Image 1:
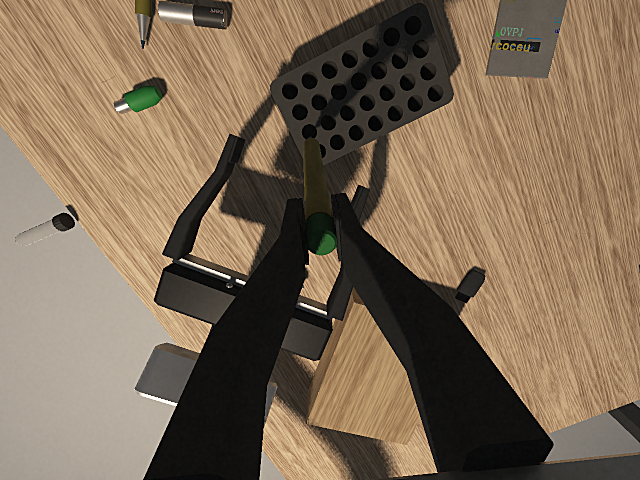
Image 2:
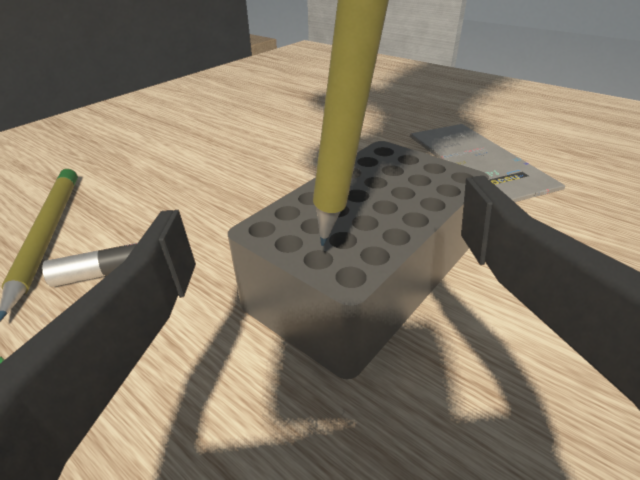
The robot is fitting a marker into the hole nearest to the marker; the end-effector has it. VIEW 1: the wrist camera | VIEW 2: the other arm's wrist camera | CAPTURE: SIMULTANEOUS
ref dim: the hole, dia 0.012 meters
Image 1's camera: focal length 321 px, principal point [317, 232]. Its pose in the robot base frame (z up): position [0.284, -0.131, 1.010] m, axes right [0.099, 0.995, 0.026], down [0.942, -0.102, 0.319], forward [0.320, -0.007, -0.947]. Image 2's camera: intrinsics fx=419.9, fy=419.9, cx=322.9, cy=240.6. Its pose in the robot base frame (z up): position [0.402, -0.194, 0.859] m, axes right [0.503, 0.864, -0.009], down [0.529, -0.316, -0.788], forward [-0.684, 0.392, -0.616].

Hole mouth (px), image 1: [309, 132]
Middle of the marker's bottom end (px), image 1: [310, 136]
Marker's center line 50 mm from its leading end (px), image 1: [312, 158]
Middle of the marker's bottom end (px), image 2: [322, 244]
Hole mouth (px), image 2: [318, 259]
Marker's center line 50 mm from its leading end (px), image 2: [340, 136]
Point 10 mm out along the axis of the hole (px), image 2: [317, 240]
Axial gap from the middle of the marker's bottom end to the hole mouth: 9.6 mm
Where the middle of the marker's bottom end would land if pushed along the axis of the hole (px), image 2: [322, 263]
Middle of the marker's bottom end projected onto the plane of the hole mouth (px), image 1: [310, 136]

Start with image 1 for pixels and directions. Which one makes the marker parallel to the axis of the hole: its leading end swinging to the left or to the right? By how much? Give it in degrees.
Right, 1°

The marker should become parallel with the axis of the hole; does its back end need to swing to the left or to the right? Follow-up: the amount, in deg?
Left, 1°

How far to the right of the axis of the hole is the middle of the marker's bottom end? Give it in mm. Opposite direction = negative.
+0.5

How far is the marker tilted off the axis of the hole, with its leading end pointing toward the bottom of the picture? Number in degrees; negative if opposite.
-13

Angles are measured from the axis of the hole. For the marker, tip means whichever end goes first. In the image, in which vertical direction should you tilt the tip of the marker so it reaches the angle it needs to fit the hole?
Down

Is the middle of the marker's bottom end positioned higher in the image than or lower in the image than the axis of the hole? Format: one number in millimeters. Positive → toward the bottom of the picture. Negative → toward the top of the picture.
+3.1

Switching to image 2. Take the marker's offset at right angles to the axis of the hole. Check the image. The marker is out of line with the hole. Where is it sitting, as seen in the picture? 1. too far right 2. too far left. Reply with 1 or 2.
1

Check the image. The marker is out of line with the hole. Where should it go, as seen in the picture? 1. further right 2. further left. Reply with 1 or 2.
2
